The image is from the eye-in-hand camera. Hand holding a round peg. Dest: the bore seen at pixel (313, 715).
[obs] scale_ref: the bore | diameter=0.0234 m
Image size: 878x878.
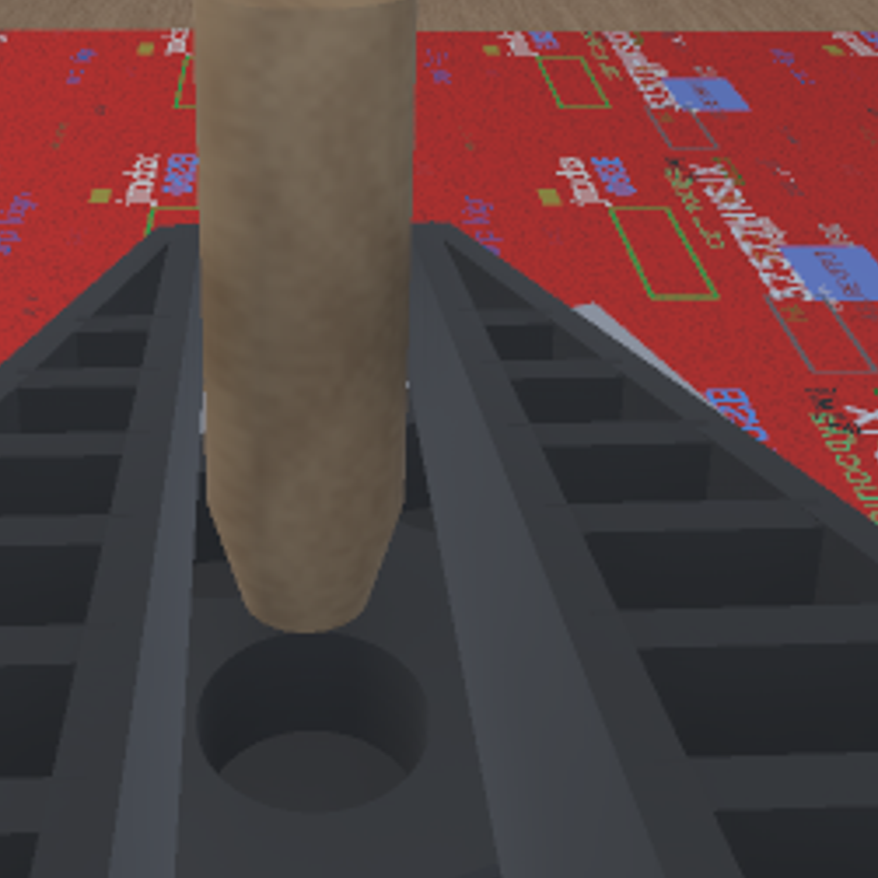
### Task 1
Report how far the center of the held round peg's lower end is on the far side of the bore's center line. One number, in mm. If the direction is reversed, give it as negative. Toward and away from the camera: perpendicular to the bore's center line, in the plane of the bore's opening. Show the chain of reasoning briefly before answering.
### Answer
Bottom at (305, 592), bore at (313, 715)
Gap along the axis ≈ 1.8 mm
Pushed straight in, it lands at (305, 605)
Its miss has a component of 109.7 px away from the camera
Scale that way ≈ 6.97 px/mm
Offset = 109.7 / 6.97 = 15.7 mm
Answer: 15.7

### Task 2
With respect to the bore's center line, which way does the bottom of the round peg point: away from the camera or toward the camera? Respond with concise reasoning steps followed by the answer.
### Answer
If it were straight, the round peg would be seen about 49° from end-on
It's seen about 54° from end-on
Its upper end leans 54 - 49 = 5° away from the camera, so its bottom points toward the camera
Answer: Toward

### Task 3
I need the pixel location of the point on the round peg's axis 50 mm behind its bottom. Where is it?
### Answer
(305, 160)

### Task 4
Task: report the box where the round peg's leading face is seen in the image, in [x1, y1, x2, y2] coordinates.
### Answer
[243, 555, 368, 632]

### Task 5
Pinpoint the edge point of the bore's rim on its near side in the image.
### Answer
(313, 813)

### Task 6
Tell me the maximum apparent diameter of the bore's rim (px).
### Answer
234 px

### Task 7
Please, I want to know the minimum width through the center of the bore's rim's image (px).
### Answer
181 px

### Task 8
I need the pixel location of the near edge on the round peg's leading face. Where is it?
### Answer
(305, 632)

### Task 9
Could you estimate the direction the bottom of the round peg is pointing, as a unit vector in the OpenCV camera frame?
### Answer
[0.00, 0.94, 0.33]
